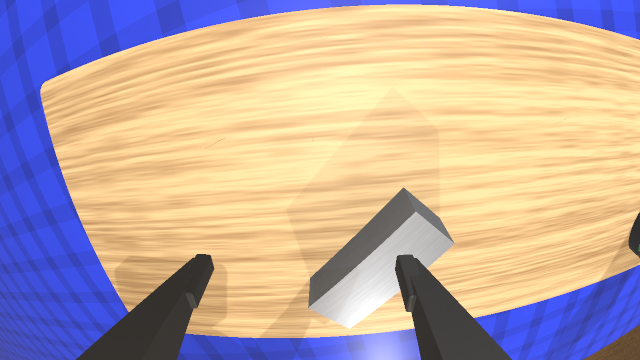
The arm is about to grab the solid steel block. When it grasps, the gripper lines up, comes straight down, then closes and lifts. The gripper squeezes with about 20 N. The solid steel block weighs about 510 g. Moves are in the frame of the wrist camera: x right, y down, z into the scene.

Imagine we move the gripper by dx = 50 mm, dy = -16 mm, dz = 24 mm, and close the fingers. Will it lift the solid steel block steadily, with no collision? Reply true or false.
false
